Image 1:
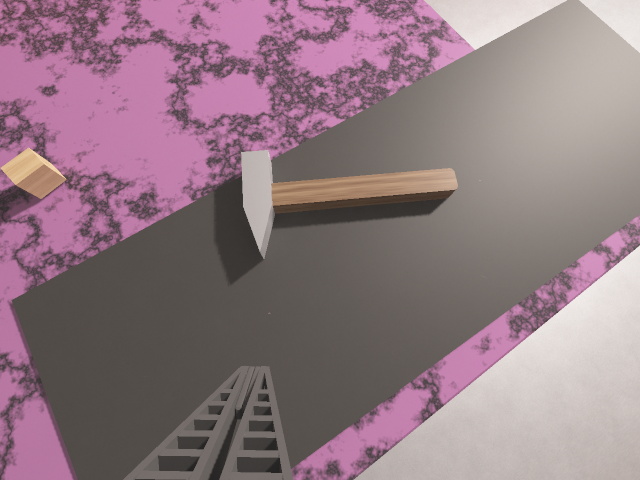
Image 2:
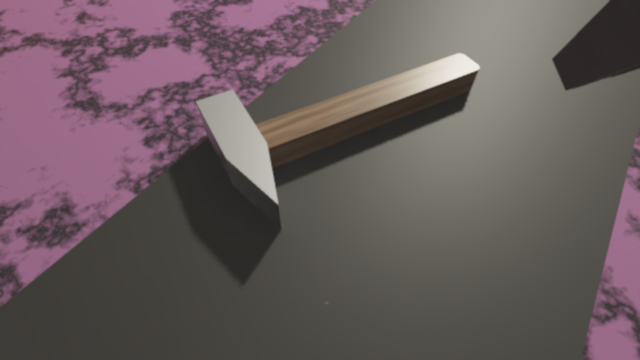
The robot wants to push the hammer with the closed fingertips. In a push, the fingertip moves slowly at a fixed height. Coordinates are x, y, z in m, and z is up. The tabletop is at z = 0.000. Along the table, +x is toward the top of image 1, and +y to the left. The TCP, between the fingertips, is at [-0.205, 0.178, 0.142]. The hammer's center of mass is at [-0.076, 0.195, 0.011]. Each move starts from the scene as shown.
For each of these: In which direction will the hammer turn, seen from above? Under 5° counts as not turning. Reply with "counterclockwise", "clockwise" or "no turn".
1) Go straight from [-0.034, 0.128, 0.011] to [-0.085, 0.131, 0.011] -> clockwise
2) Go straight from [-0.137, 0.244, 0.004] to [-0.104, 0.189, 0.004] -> counterclockwise
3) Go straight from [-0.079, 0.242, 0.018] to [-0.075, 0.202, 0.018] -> no turn
